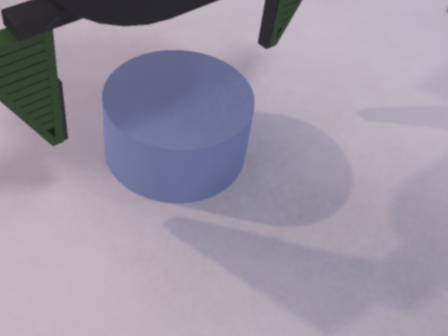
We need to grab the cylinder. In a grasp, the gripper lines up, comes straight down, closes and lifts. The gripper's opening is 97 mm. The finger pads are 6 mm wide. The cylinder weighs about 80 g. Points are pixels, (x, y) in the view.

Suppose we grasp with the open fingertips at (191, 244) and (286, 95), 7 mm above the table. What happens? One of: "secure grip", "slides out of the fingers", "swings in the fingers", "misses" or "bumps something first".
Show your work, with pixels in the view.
Way in: clear.
The fingers overlap it by 24 mm from their tips.
They meet a corner or a slope.
That's too steep for friction to hold.
Answer: slides out of the fingers
